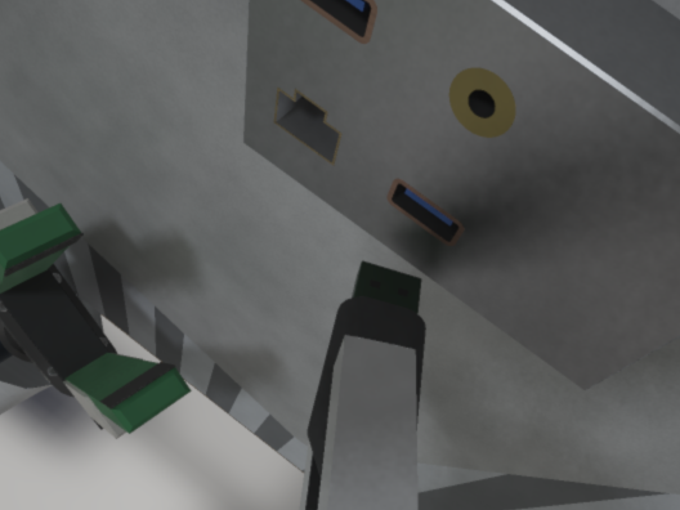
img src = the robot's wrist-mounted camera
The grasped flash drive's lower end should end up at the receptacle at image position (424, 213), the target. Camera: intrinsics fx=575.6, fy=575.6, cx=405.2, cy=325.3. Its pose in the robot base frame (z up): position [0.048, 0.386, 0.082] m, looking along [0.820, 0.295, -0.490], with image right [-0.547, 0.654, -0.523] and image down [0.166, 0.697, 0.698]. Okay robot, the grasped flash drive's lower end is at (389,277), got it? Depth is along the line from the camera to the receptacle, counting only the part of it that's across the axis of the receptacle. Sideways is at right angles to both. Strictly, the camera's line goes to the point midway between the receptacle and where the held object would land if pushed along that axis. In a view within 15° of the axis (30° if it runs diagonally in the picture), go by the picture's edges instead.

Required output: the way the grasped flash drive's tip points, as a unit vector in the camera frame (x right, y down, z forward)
[0.09, -0.70, 0.71]
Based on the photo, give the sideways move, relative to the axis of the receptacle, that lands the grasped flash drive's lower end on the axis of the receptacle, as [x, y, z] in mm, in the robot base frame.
[-15.3, -6.3, 0.0]
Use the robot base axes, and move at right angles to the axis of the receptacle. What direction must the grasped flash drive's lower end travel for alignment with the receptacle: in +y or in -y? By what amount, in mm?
-y, 6 mm
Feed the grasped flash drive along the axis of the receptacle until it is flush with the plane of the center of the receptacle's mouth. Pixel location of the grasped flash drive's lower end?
(400,263)
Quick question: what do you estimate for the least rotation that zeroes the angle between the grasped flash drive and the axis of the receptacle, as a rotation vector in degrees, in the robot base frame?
[13, 25, 0]
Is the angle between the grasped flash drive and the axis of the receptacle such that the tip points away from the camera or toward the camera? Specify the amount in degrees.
Away, 22°
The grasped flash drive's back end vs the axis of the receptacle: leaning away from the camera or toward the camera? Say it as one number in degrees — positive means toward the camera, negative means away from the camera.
22
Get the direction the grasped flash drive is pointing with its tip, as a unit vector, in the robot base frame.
[0.42, -0.22, -0.88]
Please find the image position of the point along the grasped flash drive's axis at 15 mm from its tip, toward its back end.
(379,332)
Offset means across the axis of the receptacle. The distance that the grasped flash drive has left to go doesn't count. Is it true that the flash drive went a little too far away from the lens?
Yes
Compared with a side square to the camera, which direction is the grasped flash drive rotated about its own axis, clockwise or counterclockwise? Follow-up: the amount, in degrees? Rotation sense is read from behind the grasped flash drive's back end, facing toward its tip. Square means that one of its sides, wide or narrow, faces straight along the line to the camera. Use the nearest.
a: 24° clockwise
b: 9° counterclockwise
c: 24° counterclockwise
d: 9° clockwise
d
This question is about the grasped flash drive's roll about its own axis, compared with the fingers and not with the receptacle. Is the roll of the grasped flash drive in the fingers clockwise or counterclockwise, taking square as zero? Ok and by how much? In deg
0°
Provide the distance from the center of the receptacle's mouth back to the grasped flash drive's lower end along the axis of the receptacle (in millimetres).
4 mm
